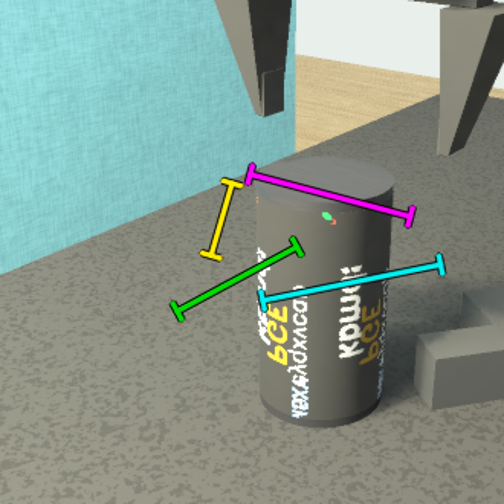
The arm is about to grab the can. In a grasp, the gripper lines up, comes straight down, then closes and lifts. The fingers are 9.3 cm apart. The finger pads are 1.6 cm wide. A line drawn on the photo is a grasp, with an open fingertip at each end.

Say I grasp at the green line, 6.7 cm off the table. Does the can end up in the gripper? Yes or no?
No
